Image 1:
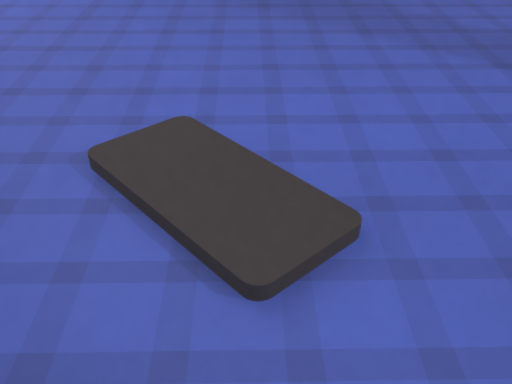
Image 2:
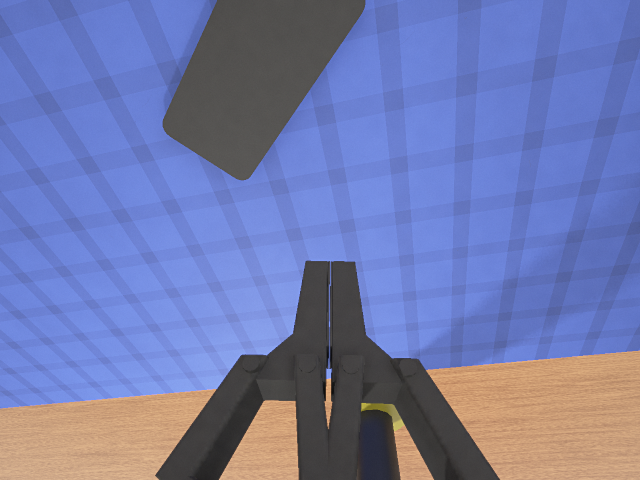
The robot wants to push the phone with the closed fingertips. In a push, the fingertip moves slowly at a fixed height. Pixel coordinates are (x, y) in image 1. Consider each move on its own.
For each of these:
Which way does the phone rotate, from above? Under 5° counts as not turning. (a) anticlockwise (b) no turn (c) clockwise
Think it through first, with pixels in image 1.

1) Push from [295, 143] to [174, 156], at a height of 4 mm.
Center of mass: [212, 187]
Looking along the push, its line passes 33 mm right of the center of mass.
Pushing on the right turns it counterclockwise.
Answer: a

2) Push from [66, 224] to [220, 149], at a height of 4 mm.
Center of mass: [212, 187]
Looking along the push, its line passes 24 mm left of the center of mass.
Pushing on the left turns it clockwise.
Answer: c

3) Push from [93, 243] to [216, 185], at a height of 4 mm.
Center of mass: [212, 187]
The line of the push goes through the center of mass.
That leaves almost no lever to turn it.
Answer: b

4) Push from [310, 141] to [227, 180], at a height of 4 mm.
Center of mass: [212, 187]
The line of the push goes through the center of mass.
That leaves almost no lever to turn it.
Answer: b

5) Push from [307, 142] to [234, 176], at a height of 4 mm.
Center of mass: [212, 187]
The line of the push goes through the center of mass.
That leaves almost no lever to turn it.
Answer: b
